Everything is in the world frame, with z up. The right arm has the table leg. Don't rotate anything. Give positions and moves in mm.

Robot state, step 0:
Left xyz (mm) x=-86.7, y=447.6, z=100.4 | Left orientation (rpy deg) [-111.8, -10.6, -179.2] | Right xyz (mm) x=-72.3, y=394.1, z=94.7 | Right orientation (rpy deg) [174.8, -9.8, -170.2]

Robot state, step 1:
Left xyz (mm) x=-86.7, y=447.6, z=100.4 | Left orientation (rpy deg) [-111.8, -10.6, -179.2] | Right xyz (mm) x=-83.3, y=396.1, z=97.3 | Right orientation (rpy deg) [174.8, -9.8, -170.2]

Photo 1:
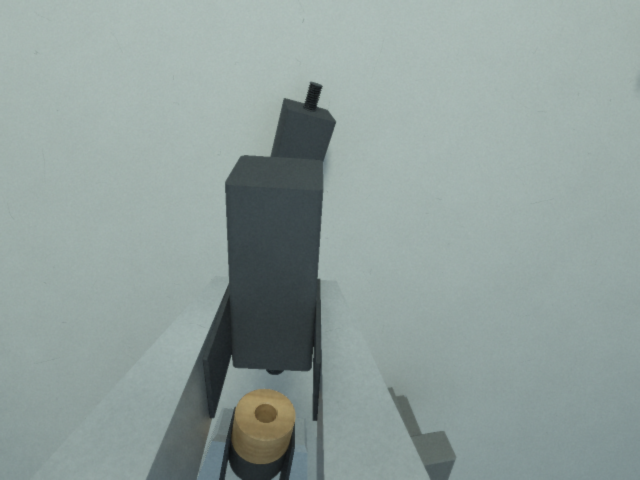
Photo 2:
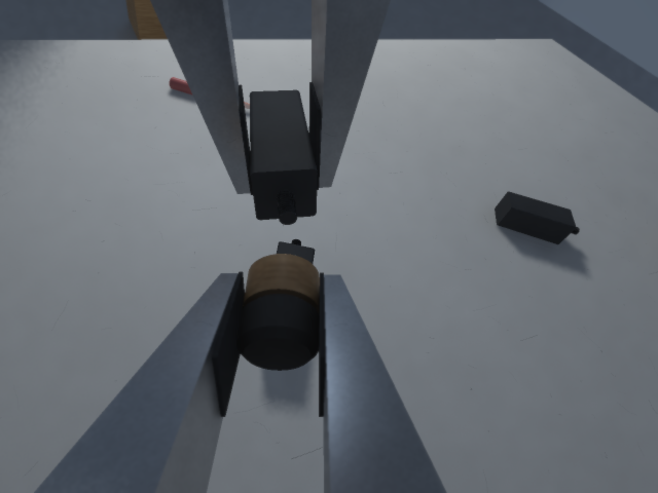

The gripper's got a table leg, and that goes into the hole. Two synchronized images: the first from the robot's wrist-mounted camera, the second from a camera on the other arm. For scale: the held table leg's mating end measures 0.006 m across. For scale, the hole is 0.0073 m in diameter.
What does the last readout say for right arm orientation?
[174.8, -9.8, -170.2]
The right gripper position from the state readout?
x=-83.3, y=396.1, z=97.3
